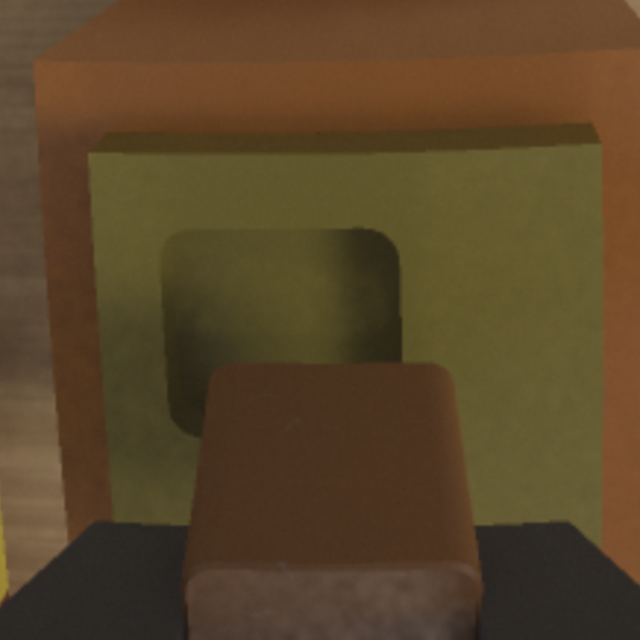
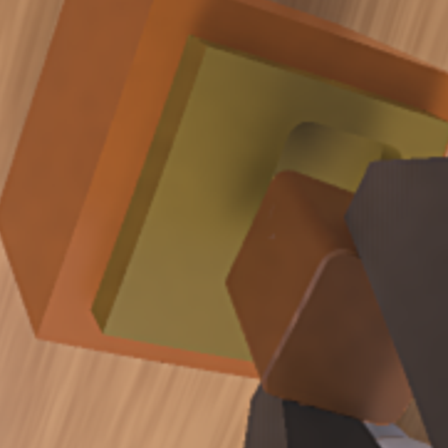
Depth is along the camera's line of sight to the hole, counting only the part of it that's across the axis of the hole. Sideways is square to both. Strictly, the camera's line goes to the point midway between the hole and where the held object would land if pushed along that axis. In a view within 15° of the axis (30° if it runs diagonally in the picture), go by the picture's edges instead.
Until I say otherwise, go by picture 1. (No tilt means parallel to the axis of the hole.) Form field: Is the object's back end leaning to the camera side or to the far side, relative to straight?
The back end leans 9.1° to the far side.
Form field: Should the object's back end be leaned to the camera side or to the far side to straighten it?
The back end should be leaned 9.1° to the camera side.
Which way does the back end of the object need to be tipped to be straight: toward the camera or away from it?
The back end needs to be tipped toward the camera.
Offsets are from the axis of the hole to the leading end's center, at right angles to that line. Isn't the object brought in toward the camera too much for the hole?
No
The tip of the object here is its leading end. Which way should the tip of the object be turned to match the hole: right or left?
Right
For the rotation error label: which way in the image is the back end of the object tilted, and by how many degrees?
Right, 5.4°
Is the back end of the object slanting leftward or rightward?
It slants rightward.
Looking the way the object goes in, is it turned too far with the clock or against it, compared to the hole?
With it
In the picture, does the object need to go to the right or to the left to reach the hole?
It needs to go to the left.
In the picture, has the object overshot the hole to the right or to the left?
It has overshot to the right.
